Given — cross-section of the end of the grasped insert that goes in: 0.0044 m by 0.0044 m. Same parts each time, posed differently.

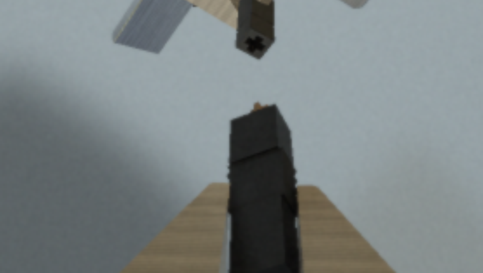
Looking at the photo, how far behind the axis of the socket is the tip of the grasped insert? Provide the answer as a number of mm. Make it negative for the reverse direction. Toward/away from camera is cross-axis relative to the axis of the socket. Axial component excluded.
0.8

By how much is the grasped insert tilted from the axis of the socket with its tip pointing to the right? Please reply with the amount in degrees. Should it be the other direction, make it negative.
-2

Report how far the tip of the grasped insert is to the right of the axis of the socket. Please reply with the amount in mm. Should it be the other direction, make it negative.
1.6

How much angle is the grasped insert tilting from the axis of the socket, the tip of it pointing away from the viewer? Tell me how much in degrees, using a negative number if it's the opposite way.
1
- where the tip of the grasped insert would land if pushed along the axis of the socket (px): (260,47)

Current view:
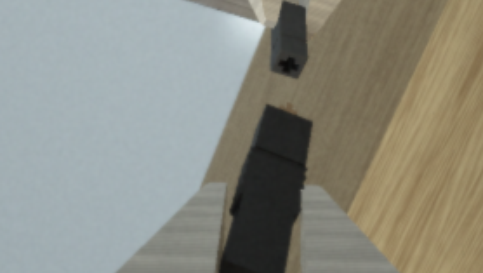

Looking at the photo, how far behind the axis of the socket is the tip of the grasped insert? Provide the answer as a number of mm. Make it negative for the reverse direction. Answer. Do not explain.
-4.2

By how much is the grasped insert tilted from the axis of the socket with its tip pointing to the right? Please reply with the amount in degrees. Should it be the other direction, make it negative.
9

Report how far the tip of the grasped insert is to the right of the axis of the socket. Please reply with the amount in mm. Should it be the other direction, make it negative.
-0.5

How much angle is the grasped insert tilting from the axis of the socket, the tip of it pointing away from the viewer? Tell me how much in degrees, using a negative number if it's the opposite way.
4
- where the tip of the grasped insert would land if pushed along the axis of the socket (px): (286,52)

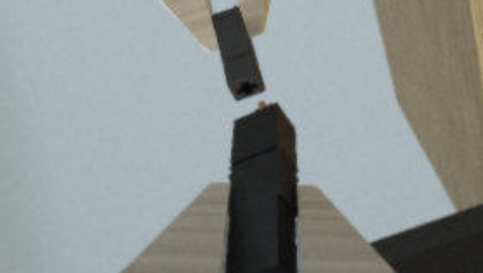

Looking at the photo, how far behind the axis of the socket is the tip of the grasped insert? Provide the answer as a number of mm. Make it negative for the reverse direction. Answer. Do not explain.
-2.0

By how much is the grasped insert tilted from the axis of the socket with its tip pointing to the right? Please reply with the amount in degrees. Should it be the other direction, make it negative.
12

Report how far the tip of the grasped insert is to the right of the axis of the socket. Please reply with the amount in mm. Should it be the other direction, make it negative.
2.9

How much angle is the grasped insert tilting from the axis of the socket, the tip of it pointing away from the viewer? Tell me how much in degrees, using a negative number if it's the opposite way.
16
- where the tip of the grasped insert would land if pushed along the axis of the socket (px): (257,80)

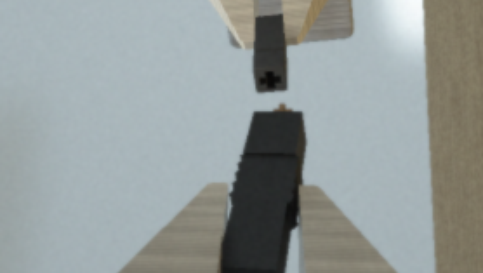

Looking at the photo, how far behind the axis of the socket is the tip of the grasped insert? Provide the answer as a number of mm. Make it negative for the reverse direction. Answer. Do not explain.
-0.3

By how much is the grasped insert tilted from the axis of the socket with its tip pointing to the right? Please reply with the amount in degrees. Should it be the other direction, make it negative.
9

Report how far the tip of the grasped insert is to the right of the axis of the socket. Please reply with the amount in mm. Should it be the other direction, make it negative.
3.1

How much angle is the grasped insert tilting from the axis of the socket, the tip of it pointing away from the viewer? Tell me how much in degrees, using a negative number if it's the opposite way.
1
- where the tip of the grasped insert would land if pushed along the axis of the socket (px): (283,79)

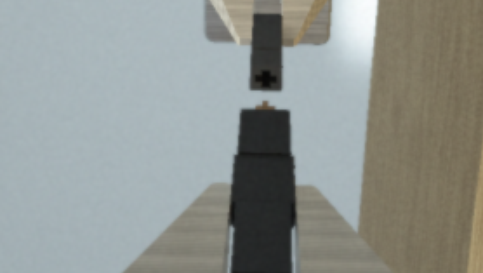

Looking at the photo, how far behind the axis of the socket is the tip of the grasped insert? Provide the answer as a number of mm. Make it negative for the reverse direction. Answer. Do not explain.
0.0

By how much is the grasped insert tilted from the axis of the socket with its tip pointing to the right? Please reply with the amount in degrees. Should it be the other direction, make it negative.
0

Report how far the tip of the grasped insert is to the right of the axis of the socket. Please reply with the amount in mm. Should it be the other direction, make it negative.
0.0

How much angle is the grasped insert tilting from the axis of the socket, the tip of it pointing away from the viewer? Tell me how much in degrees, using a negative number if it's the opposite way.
0
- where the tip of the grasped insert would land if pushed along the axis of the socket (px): (266,79)

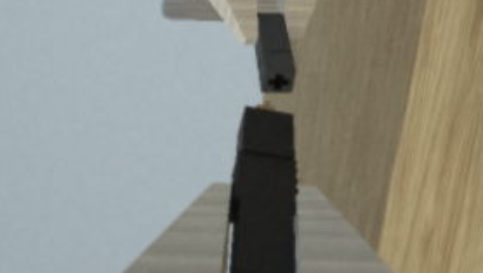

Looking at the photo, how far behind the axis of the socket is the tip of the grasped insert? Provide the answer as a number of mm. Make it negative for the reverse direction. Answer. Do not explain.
-3.4

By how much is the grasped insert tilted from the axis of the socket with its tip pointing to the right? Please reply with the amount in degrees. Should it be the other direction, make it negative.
7

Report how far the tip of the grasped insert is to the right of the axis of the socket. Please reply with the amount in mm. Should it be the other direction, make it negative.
-4.0

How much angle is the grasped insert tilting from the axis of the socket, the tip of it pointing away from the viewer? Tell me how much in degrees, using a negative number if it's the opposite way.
6
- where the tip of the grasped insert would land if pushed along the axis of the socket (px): (260,75)

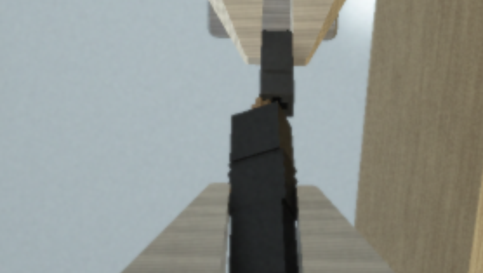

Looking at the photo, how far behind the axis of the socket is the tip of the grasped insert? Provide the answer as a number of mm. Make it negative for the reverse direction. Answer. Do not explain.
-0.8

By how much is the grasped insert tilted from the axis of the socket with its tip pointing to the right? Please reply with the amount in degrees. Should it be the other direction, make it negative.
-2

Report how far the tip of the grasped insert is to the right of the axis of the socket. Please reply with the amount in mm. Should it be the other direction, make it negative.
-3.4

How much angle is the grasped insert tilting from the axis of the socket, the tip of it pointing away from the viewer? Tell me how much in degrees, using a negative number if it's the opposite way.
0
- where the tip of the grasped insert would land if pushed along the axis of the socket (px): (261,103)
